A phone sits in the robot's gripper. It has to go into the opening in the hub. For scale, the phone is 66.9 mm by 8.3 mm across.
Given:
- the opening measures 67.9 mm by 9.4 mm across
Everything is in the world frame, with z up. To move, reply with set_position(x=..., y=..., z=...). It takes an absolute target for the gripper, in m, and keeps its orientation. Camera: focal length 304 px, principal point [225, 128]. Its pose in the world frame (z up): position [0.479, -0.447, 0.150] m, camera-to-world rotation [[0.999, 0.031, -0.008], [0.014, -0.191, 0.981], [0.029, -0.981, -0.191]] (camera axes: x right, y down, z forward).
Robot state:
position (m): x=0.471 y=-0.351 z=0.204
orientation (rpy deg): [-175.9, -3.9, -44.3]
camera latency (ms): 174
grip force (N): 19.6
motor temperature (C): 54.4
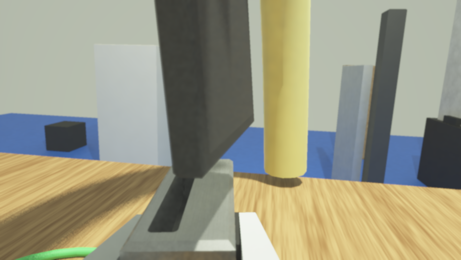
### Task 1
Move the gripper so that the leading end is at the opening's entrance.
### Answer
set_position(x=0.453, y=-0.332, z=0.180)
